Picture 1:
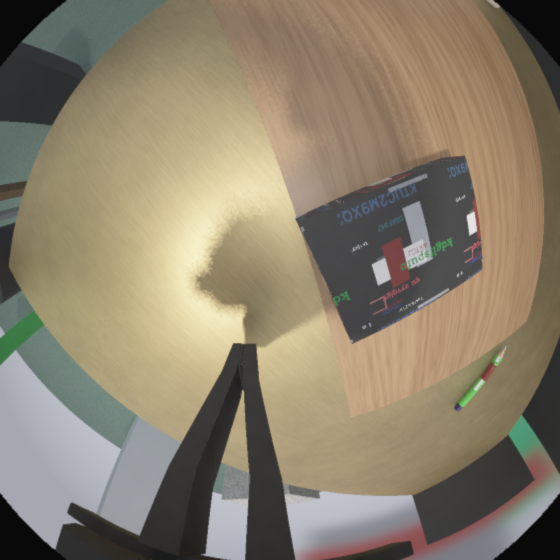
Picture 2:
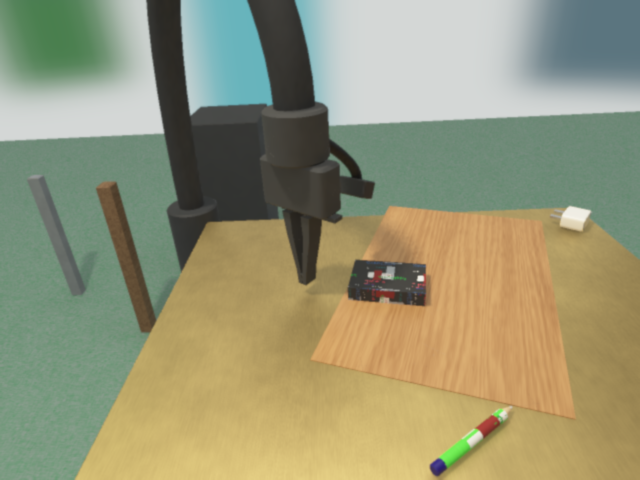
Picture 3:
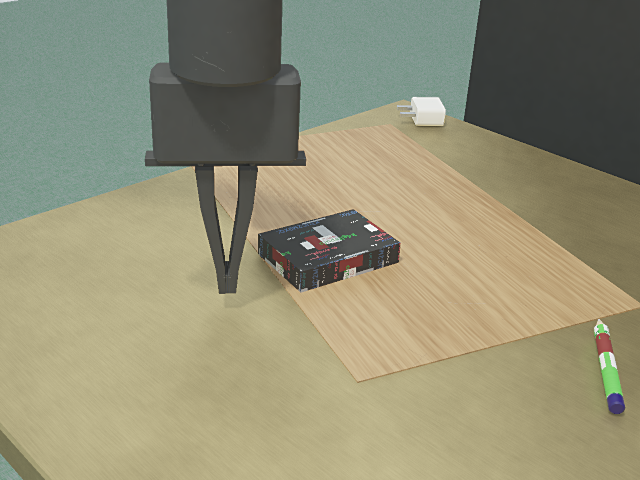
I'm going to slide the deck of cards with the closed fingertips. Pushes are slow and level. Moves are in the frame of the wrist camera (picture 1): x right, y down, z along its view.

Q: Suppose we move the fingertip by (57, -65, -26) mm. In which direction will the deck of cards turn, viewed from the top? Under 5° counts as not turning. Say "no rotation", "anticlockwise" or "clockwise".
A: clockwise

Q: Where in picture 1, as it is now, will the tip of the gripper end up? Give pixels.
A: (365, 229)
